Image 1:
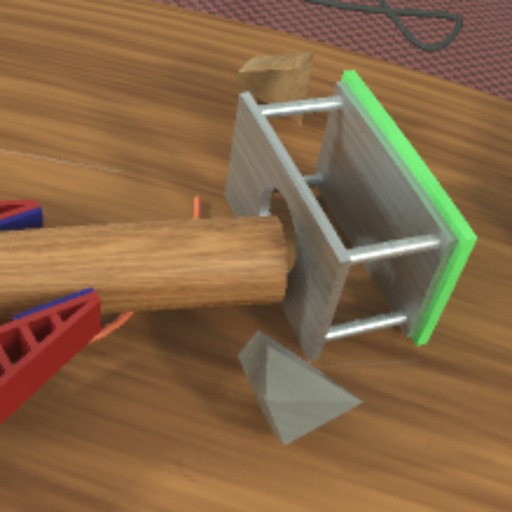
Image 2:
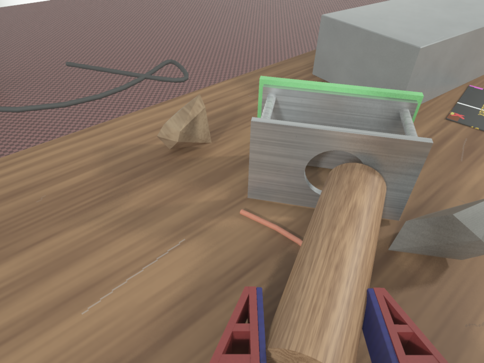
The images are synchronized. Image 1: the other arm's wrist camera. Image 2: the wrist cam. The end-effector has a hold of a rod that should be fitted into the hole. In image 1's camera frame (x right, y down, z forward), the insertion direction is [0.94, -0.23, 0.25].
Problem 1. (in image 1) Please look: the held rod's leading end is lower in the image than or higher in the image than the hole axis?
lower
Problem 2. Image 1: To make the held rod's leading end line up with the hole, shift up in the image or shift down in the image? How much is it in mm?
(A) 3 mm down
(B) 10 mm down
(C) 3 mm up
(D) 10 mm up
D
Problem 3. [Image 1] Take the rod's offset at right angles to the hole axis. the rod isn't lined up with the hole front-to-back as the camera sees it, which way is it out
forward, toward the camera
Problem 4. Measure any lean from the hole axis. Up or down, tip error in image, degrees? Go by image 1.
Down 8°
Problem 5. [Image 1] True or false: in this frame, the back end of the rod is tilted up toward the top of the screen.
True
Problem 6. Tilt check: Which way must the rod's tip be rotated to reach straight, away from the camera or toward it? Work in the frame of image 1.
The tip must be rotated 9° away from the camera.
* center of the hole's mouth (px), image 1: [277, 229]
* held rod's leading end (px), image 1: [276, 259]
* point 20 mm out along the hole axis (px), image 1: [222, 240]
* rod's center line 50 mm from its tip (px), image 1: [126, 267]
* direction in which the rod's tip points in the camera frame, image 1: [0.99, -0.07, 0.12]
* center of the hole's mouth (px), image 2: [334, 175]
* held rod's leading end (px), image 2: [355, 186]
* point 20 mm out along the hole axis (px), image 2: [334, 201]
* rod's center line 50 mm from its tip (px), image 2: [334, 262]
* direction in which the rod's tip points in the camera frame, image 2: [0.39, -0.61, 0.69]
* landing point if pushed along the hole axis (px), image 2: [354, 181]
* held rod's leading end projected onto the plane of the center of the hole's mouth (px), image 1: [288, 256]
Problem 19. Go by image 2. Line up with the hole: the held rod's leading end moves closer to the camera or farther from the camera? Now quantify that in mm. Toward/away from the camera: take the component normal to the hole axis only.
closer, 5 mm
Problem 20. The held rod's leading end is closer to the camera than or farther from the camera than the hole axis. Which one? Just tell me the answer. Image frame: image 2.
farther
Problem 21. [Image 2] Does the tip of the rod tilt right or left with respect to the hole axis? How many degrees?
right, 12°
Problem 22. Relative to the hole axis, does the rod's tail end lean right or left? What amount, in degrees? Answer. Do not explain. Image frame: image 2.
left, 12°
